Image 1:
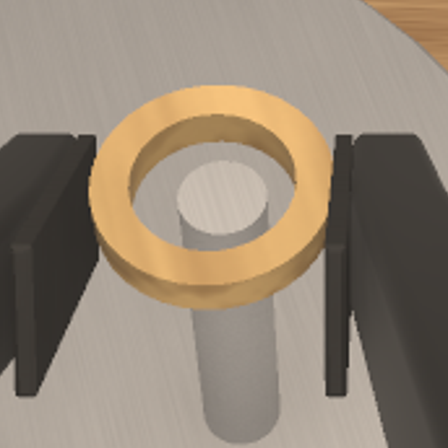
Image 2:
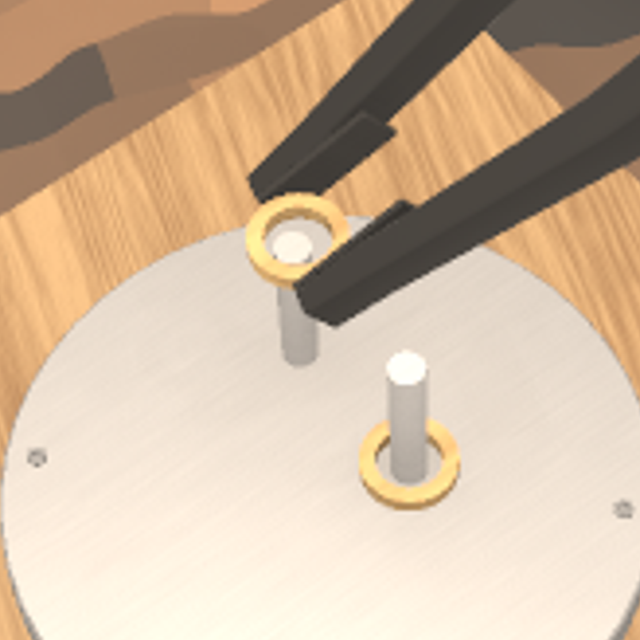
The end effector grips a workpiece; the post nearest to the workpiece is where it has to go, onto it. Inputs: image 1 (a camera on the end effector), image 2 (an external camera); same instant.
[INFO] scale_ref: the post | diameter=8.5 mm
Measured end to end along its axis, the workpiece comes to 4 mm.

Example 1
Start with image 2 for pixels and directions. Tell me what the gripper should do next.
It's lined up and straight, so guide it straight on.
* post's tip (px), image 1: [222, 197]
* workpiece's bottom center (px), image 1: [215, 207]
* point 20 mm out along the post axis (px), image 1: [210, 64]
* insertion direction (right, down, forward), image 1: [-0.01, 0.68, 0.73]
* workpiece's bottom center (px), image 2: [298, 247]
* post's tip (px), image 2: [292, 247]
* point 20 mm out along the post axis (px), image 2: [287, 193]
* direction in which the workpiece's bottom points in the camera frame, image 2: [0.00, 0.49, 0.87]
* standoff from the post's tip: 0.2 mm
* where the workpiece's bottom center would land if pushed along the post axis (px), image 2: [298, 248]
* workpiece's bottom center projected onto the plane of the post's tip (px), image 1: [215, 208]
